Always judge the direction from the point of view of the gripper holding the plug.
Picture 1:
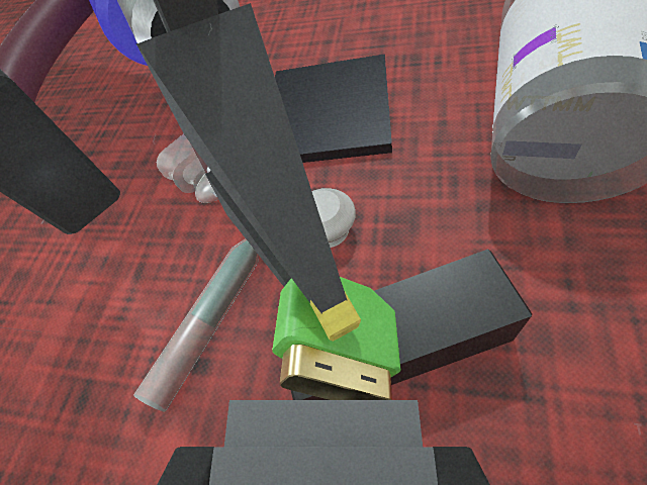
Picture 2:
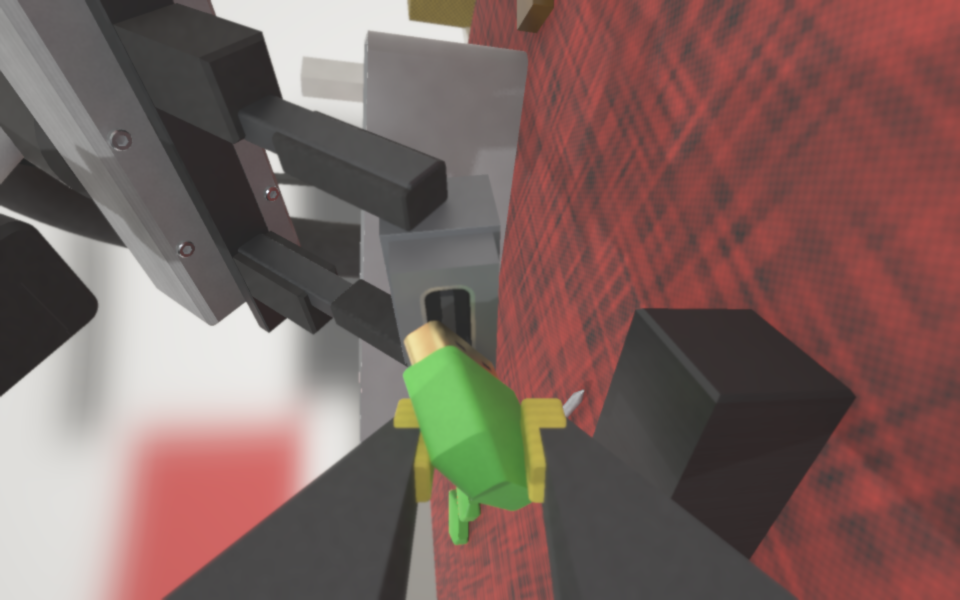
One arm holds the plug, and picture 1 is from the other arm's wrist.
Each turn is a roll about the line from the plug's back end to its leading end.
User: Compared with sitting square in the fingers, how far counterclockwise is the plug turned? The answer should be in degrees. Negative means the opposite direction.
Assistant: 27.5

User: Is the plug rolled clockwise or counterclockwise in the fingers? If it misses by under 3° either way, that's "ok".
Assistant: Counterclockwise
